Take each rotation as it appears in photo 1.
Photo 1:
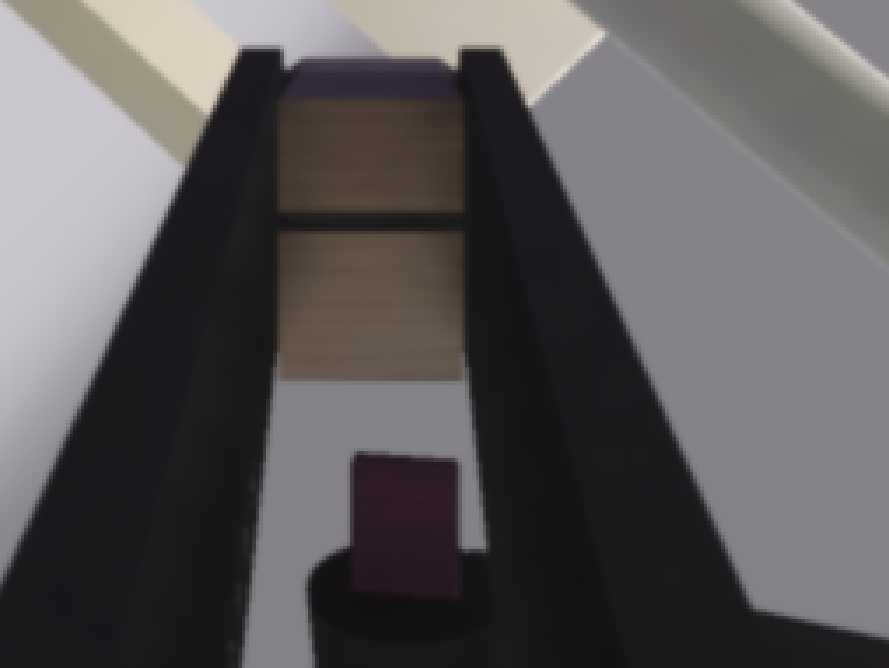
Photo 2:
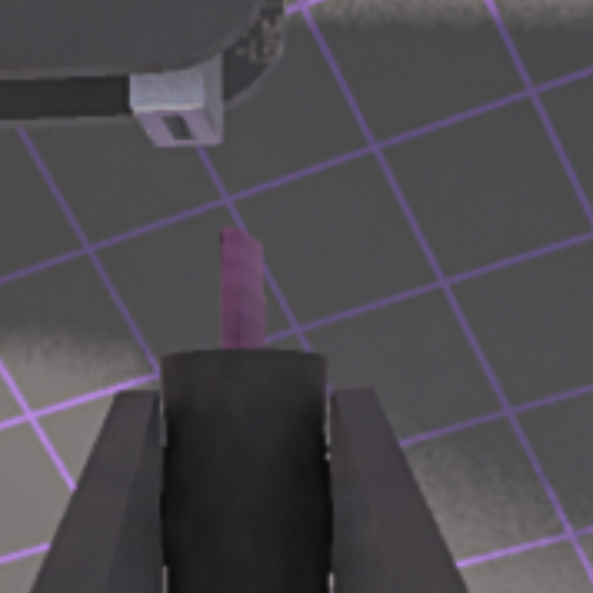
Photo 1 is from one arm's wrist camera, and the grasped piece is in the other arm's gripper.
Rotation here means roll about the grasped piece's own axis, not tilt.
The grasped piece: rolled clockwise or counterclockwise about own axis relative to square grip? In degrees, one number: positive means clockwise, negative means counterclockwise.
+15
